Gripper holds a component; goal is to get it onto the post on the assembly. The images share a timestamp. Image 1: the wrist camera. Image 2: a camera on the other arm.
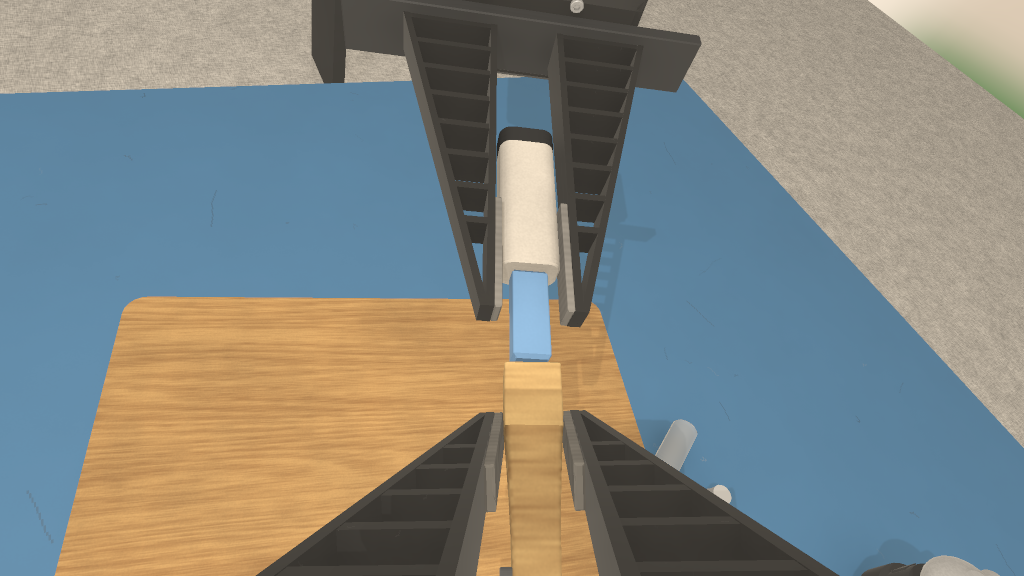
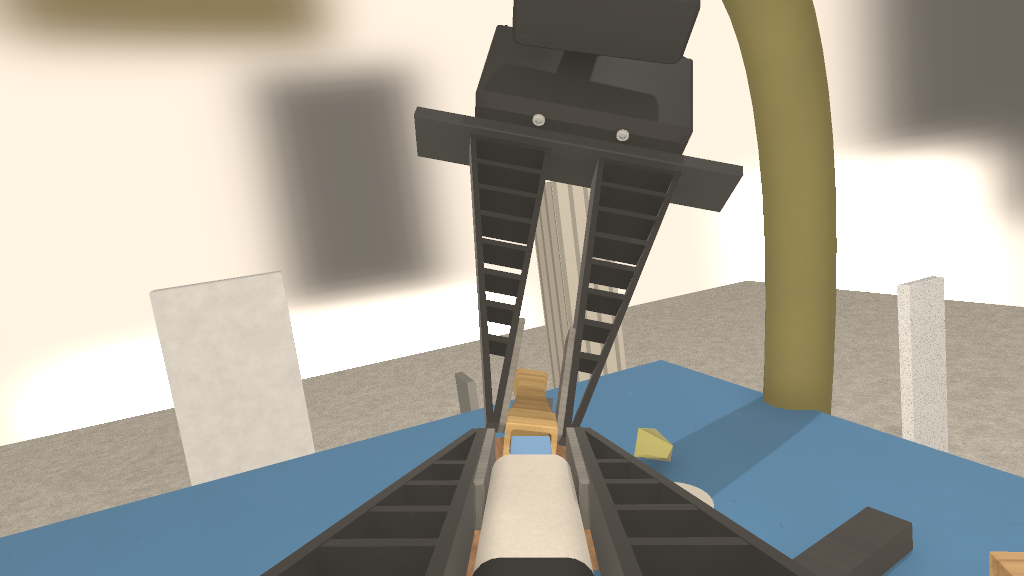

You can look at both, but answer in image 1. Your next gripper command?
Roll the component 7 deg clockwise, as seen from its back end. Then push it straight on.

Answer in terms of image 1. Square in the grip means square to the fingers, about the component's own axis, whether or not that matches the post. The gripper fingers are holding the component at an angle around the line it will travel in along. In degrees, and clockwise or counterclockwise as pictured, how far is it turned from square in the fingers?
5 degrees, clockwise

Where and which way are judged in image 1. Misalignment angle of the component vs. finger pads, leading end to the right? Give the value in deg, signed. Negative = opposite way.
0

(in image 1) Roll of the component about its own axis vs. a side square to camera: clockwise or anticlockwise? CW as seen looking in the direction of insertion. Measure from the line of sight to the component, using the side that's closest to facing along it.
Clockwise
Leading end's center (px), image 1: [531, 369]
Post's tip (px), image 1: [530, 362]
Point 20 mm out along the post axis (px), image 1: [532, 435]
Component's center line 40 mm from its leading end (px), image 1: [535, 529]
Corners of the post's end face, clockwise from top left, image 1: [515, 357], [549, 359], [544, 366], [512, 364]
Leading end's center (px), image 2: [530, 444]
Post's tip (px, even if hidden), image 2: [530, 446]
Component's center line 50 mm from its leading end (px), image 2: [530, 403]
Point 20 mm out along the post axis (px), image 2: [530, 427]
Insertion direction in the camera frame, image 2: [-0.03, 0.02, -1.00]
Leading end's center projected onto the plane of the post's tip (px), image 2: [530, 446]
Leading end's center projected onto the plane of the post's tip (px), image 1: [531, 361]
